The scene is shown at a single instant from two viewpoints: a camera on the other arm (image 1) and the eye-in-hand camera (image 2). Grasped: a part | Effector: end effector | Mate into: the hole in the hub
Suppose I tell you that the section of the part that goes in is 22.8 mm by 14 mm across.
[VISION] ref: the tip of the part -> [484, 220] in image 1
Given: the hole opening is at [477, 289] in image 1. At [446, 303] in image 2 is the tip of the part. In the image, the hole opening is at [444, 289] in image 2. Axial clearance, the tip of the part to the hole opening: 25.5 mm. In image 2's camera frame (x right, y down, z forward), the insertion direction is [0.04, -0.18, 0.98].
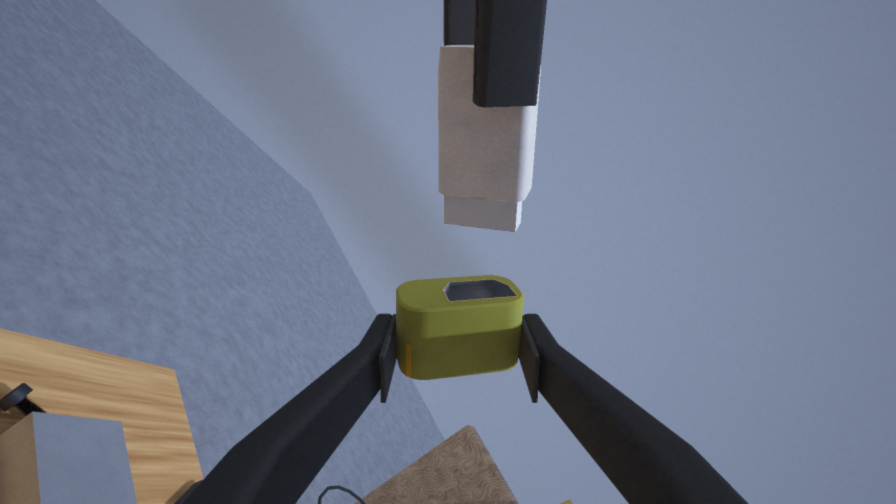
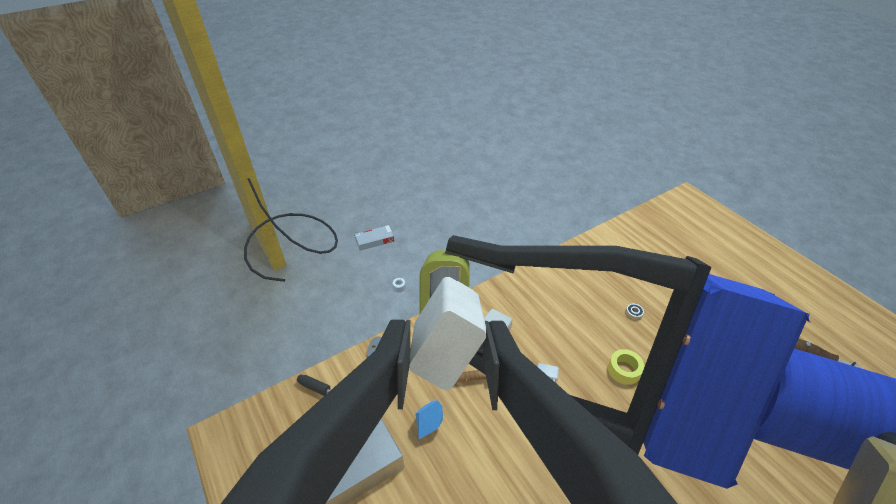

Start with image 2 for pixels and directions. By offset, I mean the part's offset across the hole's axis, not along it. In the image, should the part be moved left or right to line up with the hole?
Left
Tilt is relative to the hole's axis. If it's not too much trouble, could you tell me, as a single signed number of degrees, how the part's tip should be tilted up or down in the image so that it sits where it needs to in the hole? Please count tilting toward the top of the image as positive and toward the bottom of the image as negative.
-2°
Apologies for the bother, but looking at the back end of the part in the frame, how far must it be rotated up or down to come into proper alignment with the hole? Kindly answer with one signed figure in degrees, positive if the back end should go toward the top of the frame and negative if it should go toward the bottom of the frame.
+2°
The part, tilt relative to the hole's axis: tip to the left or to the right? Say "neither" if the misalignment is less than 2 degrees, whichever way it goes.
Left
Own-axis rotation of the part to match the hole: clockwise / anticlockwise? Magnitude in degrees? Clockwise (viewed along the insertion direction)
31 degrees anticlockwise
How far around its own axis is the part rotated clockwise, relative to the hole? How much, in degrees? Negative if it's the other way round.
+31
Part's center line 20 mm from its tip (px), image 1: [486, 159]
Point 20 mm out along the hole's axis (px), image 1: [480, 234]
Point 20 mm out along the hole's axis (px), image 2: [441, 300]
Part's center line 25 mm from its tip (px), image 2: [446, 323]
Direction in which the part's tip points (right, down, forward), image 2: [-0.02, -0.22, 0.98]
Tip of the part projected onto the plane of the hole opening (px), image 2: [449, 289]
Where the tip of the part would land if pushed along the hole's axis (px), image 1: [480, 292]
